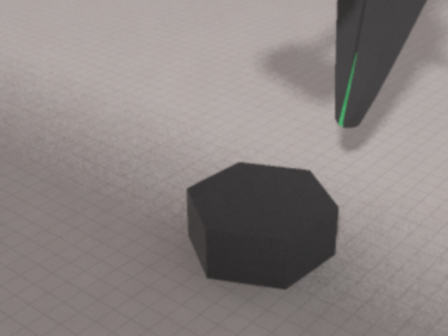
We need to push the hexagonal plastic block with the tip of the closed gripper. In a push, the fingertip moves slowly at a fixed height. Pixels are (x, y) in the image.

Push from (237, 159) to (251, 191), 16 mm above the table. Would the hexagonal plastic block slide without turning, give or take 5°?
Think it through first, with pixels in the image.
In the image, it goes mostly down.
The center of mass is at (260, 221). Projected to the push's height, it's at (261, 216).
The push's line passes through the center of mass.
Pushing down, through the center of mass, slides it with almost no turn.
Answer: Yes.
